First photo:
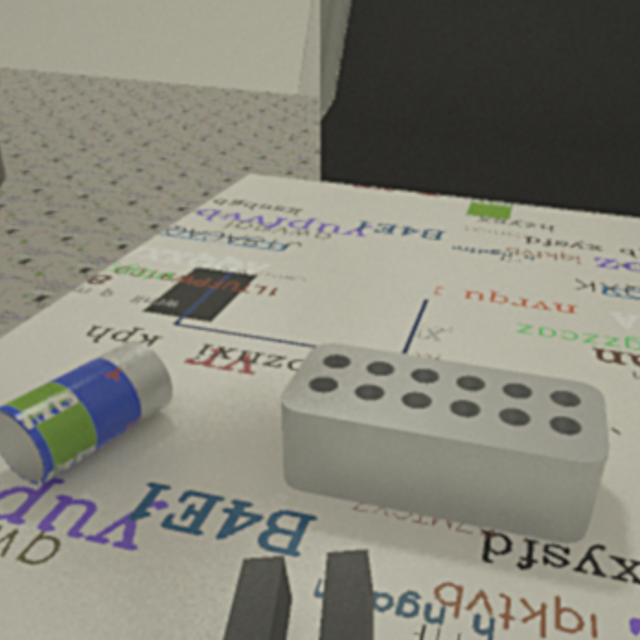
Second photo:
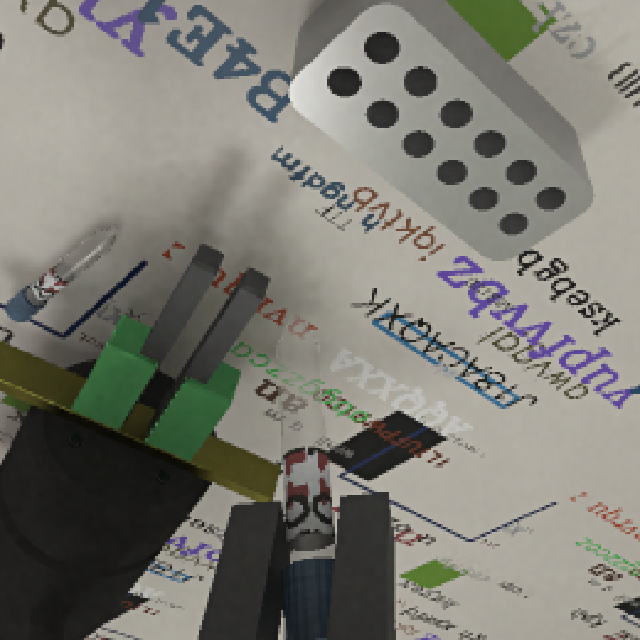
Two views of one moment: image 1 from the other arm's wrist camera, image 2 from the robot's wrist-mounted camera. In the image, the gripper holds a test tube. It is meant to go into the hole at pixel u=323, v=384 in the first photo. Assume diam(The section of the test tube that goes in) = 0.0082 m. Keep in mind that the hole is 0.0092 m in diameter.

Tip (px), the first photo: (310, 126)
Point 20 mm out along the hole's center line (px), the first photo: (324, 326)
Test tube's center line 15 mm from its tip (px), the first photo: (321, 59)
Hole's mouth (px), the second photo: (344, 82)
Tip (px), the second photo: (295, 316)
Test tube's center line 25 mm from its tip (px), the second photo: (303, 425)
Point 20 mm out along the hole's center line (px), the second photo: (341, 125)
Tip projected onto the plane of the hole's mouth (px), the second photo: (317, 104)
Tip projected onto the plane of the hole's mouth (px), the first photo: (311, 402)
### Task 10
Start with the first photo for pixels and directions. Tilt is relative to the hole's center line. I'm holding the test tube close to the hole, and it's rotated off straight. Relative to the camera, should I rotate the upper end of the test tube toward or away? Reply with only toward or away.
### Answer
away
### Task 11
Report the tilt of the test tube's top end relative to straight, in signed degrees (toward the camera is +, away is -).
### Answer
+3°
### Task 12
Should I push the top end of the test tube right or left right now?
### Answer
Left
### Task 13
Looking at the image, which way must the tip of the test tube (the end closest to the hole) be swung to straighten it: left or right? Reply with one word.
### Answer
right
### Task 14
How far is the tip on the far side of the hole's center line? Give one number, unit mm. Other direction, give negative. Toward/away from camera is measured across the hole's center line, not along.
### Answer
-10
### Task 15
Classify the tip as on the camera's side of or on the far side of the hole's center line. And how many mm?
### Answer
10 mm to the camera's side
